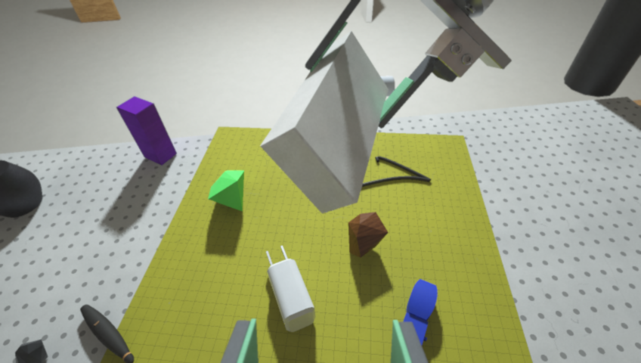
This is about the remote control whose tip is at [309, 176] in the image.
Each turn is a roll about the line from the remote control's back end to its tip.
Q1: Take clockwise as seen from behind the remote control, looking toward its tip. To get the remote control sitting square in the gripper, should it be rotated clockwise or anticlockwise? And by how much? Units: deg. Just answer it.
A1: clockwise, 17°
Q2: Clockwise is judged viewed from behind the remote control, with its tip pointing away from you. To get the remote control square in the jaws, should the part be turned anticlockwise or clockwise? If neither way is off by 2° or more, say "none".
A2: clockwise
